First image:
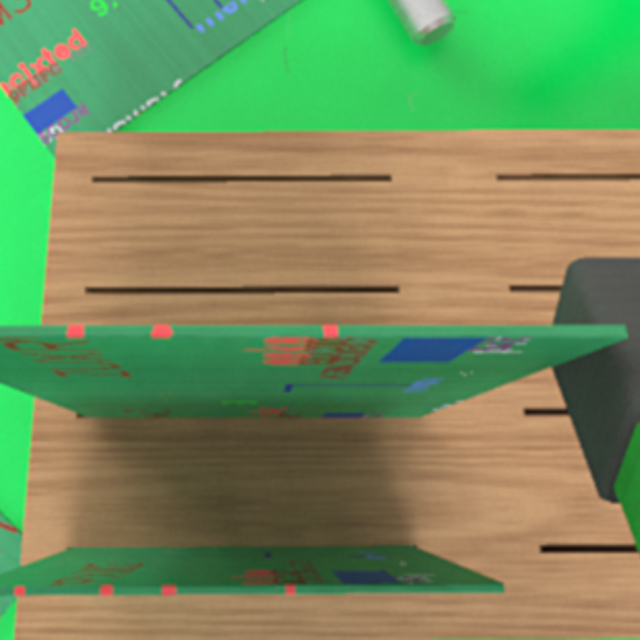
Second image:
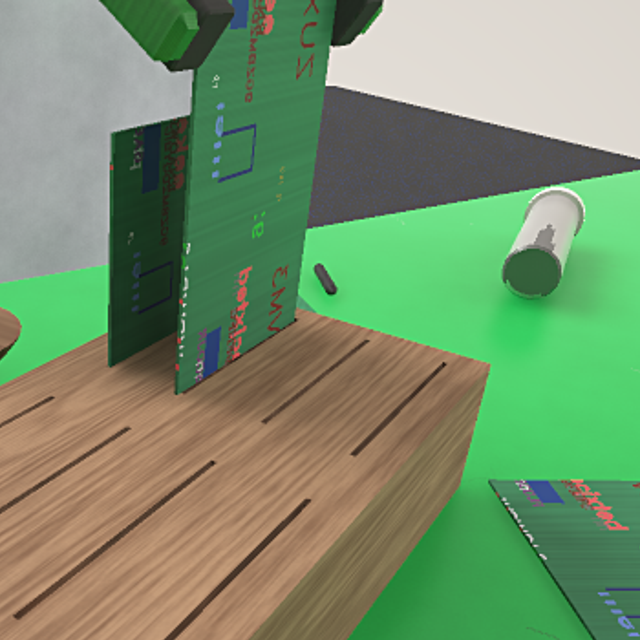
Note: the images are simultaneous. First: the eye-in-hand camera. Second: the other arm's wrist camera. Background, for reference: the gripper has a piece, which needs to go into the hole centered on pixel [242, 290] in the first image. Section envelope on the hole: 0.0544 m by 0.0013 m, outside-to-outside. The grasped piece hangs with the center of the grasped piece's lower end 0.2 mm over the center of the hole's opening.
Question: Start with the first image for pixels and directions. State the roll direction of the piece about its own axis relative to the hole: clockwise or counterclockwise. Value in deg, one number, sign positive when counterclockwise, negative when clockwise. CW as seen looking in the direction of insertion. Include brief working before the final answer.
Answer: Across its leading end, its midline runs from (97, 415) to (410, 415)
Matched to the hole, that would run from (97, 416) to (410, 414)
So it's rolled about 0°
Answer: 0
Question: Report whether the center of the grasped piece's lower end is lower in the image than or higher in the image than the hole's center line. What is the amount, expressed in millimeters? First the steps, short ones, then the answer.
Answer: Leading end at (254, 415), hole at (242, 290)
Gap along the axis ≈ 0.2 mm
Pushed straight in, it lands at (254, 415)
Its miss has a component of 125.0 px down in the image
Scale that way ≈ 6.09 px/mm
Offset = 125.0 / 6.09 = 20.5 mm
Answer: lower, 20.5 mm
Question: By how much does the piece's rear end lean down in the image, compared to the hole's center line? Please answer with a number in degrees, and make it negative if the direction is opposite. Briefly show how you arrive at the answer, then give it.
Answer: Leading end at (254, 415)
50 mm back along its center line: (254, 383)
If it were straight, that would be at (254, 384)
The difference has a component of 1.0 px up in the image
At about 9.4 px/mm, that's 1.0 / 9.4 = 0.1 mm
Its rear end leans asin(0.1 / 50) = 0° that way
Answer: 0
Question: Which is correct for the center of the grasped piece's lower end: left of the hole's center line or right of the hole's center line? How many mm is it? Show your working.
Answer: Leading end at (254, 415), hole at (242, 290)
Gap along the axis ≈ 0.2 mm
Pushed straight in, it lands at (254, 415)
Its miss has a component of 12.5 px right
Scale that way ≈ 5.95 px/mm
Offset = 12.5 / 5.95 = 2.1 mm
Answer: right, 2.1 mm
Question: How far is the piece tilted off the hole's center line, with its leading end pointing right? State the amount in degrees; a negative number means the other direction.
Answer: 0
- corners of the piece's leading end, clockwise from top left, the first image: (97, 412), (410, 412), (411, 418), (97, 418)
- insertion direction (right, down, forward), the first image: [0.00, 0.38, 0.93]
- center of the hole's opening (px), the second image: (320, 377)
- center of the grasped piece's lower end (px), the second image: (239, 354)
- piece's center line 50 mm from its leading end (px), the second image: (261, 139)
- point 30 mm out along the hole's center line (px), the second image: (339, 251)
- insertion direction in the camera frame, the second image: [-0.06, 0.86, 0.50]
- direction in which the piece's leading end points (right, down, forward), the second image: [-0.06, 0.86, 0.50]
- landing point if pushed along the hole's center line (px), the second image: (239, 355)
